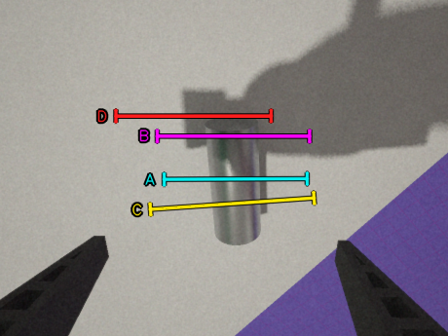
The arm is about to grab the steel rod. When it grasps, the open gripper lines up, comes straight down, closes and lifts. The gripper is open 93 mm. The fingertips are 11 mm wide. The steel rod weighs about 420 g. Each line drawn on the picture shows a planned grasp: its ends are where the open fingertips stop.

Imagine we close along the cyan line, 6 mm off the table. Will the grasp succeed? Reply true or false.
true
